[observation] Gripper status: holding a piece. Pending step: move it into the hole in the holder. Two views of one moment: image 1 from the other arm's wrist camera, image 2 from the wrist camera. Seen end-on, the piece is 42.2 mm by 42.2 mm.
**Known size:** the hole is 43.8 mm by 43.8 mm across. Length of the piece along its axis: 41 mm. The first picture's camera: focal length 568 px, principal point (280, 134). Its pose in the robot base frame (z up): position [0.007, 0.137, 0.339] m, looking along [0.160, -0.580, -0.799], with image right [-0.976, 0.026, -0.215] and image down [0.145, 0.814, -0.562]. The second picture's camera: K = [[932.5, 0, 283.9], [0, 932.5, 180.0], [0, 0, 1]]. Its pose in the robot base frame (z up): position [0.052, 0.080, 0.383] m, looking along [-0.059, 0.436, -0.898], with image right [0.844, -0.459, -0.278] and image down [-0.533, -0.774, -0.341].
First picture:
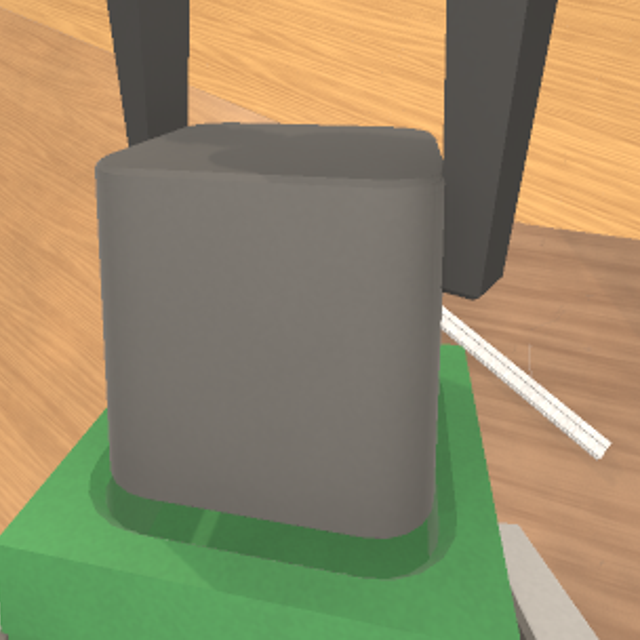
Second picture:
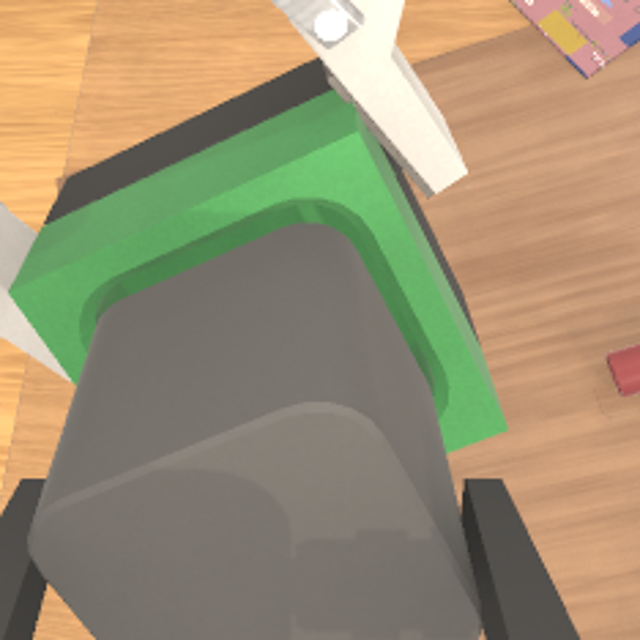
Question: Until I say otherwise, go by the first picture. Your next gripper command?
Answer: It's lined up and straight, so guide it straight in.
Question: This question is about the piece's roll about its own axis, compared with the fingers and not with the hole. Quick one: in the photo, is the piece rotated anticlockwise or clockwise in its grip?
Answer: It's rotated anticlockwise in its grip.
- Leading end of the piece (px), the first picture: (286, 411)
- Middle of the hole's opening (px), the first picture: (286, 420)
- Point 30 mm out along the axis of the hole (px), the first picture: (287, 232)
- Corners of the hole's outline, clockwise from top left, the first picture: (201, 335), (429, 360), (444, 577), (78, 507)
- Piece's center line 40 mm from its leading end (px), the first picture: (286, 153)
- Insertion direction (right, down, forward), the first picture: [0.00, 0.99, 0.15]
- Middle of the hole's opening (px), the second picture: (267, 363)
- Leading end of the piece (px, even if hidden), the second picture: (266, 369)
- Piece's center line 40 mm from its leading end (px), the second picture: (261, 580)
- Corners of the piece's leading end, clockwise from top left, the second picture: (81, 319), (330, 208), (442, 417), (213, 507)
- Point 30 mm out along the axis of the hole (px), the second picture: (263, 506)
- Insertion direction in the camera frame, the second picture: [0.00, -0.41, 0.91]
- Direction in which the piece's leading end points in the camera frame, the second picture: [0.00, -0.41, 0.91]
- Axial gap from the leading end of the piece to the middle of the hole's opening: 1.6 mm
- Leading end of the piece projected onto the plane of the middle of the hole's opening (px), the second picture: (267, 363)
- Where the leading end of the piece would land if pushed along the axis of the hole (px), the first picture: (286, 420)
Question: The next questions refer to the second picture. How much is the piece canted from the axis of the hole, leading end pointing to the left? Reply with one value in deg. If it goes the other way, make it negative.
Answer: 0
